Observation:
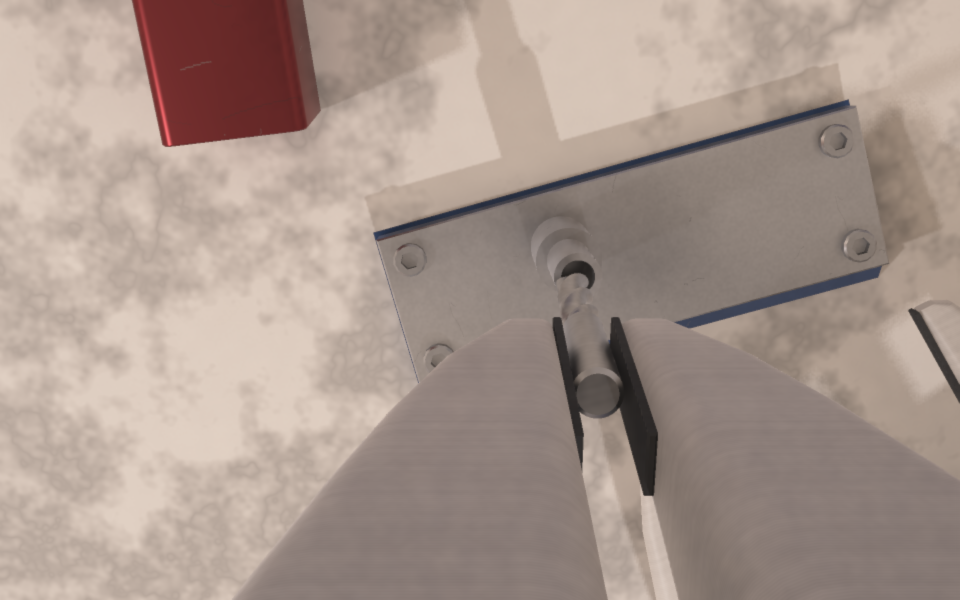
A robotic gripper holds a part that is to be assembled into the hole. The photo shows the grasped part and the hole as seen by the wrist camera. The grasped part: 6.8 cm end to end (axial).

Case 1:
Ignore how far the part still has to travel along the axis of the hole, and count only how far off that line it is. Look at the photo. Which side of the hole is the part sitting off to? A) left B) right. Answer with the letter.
A
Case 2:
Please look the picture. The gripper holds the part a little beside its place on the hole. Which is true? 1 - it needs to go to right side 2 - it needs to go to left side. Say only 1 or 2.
1
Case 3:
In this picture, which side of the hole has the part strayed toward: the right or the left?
It has strayed toward the left.
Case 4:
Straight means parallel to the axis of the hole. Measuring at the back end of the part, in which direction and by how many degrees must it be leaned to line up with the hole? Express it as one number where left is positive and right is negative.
-3°
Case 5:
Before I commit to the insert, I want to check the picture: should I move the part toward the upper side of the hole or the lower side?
Move it toward the upper side in the picture.
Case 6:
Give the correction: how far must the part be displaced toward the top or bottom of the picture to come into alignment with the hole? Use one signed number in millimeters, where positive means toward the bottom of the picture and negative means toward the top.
-0.7 mm
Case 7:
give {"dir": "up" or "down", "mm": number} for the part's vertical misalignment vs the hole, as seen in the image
{"dir": "down", "mm": 0.7}
